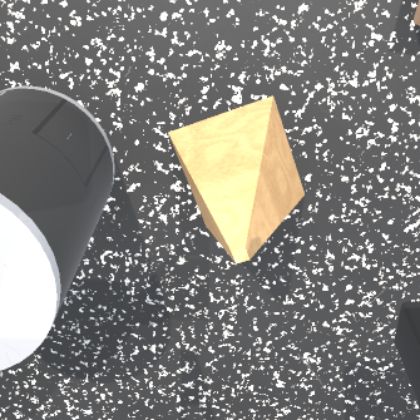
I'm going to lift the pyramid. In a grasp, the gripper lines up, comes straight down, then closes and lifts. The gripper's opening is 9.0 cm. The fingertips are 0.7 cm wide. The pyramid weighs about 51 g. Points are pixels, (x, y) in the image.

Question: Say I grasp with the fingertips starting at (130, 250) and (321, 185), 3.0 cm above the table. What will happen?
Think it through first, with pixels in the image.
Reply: Way in: clear.
The fingers overlap it by 4.1 cm from their tips.
Width at the pads: 3.5 cm
Once gripped, the pads press on it about 15° from head-on.
Weight: about 51 g
Center of mass: (238, 184), 1.1 cm horizontally from the middle of where it's gripped
The pads can hold that.
Answer: It's held firmly, and lifts cleanly.
